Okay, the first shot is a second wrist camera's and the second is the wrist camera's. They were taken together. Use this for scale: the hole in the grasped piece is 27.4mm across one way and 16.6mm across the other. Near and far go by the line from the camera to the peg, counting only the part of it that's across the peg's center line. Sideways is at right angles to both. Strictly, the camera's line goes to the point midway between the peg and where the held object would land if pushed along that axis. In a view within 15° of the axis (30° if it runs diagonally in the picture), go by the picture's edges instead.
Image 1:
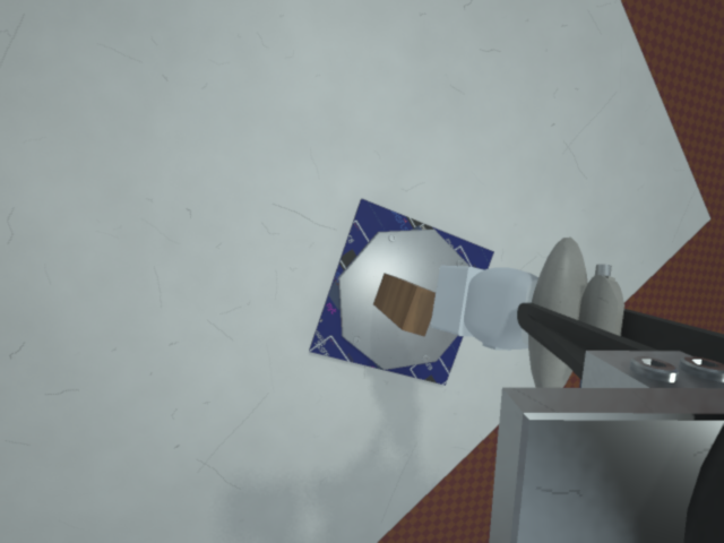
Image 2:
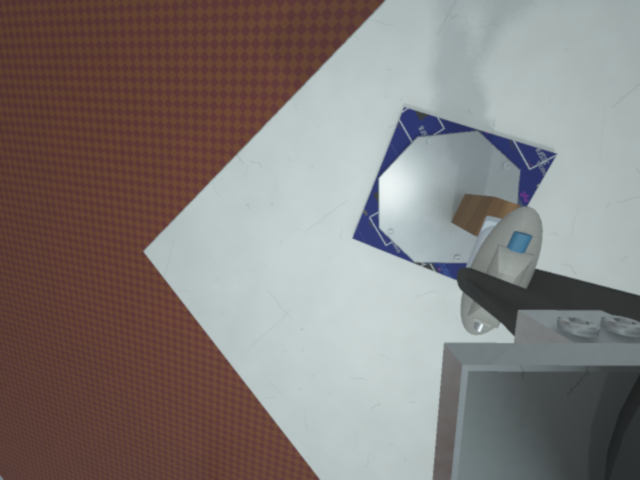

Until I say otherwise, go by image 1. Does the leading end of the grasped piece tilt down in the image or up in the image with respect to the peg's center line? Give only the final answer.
Down

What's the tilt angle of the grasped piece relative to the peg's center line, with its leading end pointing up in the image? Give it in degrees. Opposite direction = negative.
-11

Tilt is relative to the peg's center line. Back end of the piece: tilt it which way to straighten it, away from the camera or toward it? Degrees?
Toward the camera, 15°

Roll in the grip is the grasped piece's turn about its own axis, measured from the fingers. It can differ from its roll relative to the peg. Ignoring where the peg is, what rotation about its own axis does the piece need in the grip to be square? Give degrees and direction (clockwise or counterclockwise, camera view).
11° counterclockwise

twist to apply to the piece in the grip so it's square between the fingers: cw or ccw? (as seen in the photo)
ccw

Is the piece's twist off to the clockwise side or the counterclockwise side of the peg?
counterclockwise

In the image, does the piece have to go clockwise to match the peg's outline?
Yes.

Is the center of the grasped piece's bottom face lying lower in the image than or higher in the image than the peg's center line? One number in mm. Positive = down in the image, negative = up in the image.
-13.2
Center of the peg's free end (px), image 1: (421, 312)
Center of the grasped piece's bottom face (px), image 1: (448, 298)
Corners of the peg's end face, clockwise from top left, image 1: (417, 286), (440, 294), (424, 336), (401, 330)
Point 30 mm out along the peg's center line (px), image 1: (448, 328)
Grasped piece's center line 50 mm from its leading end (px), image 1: (557, 316)
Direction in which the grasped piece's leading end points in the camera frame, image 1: [-0.52, -0.05, 0.85]
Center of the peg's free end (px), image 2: (496, 220)
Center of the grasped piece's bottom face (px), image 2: (495, 246)
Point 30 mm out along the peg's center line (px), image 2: (520, 228)
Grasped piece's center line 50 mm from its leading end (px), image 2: (497, 276)
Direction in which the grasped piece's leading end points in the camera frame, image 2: [0.54, -0.22, 0.81]
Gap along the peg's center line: 19.4 mm
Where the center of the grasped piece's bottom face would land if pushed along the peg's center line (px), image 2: (483, 239)
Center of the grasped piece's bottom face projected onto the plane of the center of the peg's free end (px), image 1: (431, 291)

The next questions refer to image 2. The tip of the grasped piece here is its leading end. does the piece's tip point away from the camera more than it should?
yes

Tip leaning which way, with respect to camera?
Away from the camera.
